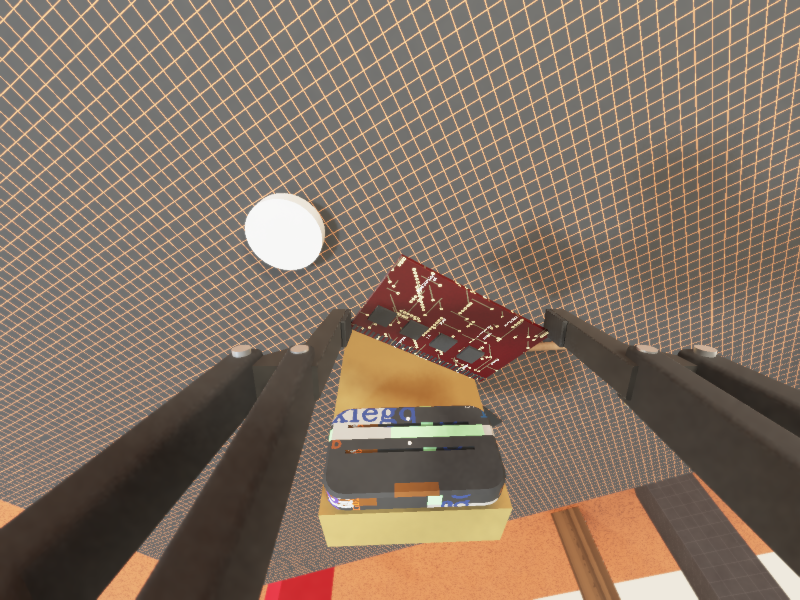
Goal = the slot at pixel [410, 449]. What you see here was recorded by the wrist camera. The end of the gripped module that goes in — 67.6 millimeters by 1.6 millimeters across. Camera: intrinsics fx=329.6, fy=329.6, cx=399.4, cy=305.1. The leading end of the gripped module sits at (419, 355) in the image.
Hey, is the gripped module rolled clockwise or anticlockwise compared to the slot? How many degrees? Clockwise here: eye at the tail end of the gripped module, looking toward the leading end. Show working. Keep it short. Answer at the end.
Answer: Across its leading end, its midline runs from (350, 327) to (478, 379)
Matched to the slot, that would run from (350, 329) to (477, 377)
So it's rolled about 2° clockwise
Final answer: clockwise, 2°
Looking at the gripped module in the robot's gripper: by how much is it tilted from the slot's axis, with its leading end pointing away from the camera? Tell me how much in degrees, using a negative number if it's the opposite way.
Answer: +11
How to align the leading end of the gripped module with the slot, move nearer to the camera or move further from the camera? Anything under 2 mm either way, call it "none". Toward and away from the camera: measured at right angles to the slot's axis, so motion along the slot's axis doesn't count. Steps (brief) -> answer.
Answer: Leading end at (419, 355), slot at (410, 449)
Gap along the axis ≈ 61.8 mm
Pushed straight in, it lands at (415, 440)
Its miss has a component of 9.2 px further from the camera
Scale that way ≈ 1.72 px/mm
Offset = 9.2 / 1.72 = 5.3 mm
Final answer: nearer
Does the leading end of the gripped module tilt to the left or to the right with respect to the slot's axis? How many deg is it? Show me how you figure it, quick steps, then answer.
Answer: Leading end at (419, 355)
30 mm back along its center line: (463, 316)
If it were straight, that would be at (421, 297)
The difference has a component of 41.9 px to the right
At about 2.66 px/mm, that's 41.9 / 2.66 = 15.8 mm
Its tail end leans asin(15.8 / 30) = 32° that way, so its leading end points to the left
Final answer: left, 32°
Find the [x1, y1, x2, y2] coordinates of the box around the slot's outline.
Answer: [346, 446, 473, 453]
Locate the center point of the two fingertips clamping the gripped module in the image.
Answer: (447, 320)
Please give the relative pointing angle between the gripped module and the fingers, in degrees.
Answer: 64°
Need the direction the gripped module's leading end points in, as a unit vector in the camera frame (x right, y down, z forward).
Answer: [-0.51, 0.59, 0.63]
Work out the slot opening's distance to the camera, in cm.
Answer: 18.9 cm
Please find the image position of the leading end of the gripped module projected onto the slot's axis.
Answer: (412, 364)
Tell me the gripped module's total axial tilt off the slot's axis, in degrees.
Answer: 33°
